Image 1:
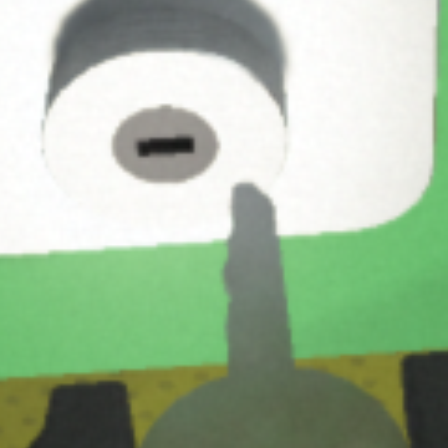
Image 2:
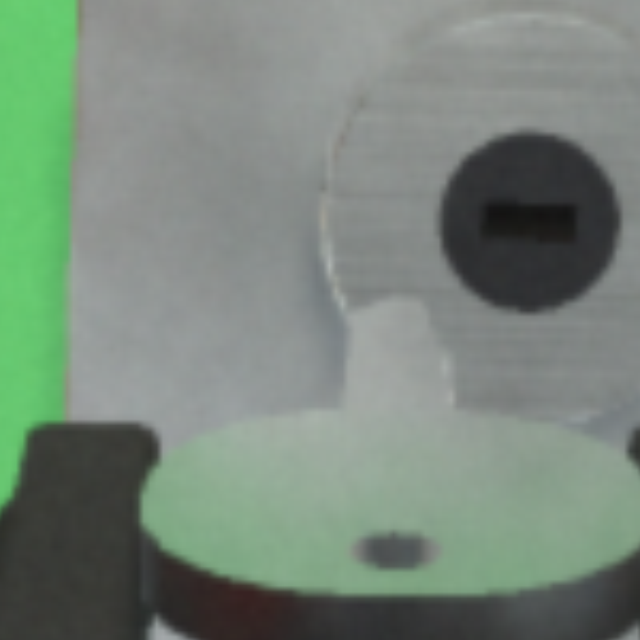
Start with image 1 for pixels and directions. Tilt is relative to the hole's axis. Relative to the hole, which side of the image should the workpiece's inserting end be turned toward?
Right

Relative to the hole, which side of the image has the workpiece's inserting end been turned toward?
Left

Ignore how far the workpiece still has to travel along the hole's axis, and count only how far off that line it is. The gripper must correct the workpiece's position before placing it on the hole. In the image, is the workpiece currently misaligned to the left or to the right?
To the right

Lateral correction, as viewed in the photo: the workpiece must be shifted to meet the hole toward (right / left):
Left

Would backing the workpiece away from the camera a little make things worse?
No

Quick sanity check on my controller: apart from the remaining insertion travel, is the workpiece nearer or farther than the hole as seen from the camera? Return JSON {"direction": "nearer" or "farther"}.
{"direction": "nearer"}

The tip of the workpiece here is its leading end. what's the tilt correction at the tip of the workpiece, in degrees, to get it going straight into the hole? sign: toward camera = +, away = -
-2°

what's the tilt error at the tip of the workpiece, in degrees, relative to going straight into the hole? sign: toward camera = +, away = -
+2°

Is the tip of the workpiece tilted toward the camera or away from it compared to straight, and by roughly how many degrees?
Toward the camera, 2°
